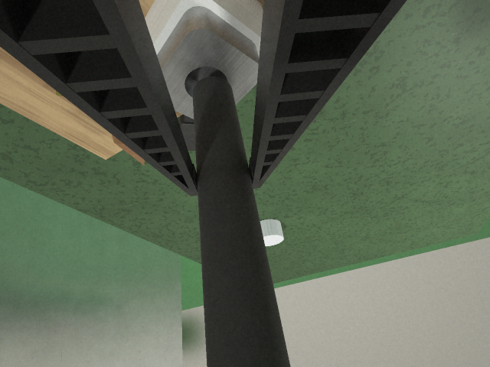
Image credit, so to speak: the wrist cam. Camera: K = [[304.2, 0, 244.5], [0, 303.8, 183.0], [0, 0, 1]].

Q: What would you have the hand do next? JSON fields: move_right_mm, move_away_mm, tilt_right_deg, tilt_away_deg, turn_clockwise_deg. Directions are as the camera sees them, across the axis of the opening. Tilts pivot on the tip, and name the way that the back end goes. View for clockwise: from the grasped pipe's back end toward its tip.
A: {"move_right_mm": -2.8, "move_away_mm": -4.5, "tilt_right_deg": -1, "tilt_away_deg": 9, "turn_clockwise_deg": 0}
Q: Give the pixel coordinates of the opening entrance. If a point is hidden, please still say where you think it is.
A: [206, 85]
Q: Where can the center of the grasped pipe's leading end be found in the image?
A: [212, 94]
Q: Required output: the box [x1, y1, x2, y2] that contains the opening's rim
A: [184, 66, 227, 101]
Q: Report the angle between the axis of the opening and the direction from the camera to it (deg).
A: 39°
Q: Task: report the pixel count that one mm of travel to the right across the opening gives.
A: 1.9
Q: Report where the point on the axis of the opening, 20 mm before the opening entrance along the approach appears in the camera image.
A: [209, 111]
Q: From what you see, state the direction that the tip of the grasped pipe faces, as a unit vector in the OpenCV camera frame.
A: [-0.14, -0.75, 0.65]
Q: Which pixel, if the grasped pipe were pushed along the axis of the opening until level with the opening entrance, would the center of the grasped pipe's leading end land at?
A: [212, 91]
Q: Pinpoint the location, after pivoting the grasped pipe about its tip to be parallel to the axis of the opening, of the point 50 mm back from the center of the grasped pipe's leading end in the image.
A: [220, 170]
